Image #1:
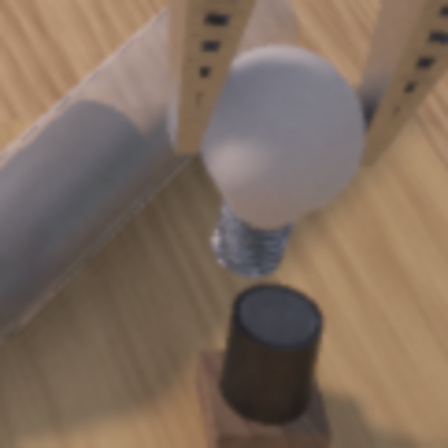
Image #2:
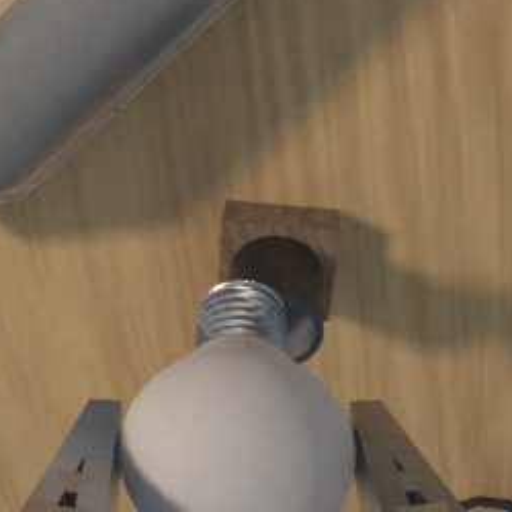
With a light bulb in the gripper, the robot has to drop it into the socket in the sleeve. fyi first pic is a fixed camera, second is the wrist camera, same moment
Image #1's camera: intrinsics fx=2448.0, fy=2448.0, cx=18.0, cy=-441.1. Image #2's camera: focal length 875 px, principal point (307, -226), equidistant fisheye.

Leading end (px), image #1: (246, 252)
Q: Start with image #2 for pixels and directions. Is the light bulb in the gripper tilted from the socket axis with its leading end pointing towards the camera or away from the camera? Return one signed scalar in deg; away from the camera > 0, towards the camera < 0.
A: -5
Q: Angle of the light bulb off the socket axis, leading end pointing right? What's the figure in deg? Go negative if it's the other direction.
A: -3
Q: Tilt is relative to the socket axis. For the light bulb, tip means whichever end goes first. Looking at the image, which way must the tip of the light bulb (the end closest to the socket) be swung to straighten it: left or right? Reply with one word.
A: right
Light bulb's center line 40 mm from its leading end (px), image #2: (235, 500)
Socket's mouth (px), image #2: (271, 331)
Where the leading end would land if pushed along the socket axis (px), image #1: (242, 280)
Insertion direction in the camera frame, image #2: [0.01, -0.02, 1.00]
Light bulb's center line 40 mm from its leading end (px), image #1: (290, 98)
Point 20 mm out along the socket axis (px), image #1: (292, 234)
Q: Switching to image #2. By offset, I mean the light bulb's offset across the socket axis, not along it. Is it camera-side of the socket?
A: Yes.
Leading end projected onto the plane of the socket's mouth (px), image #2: (244, 285)
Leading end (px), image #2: (241, 308)
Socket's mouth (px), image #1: (277, 316)
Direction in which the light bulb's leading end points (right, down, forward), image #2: [-0.04, -0.10, 0.99]
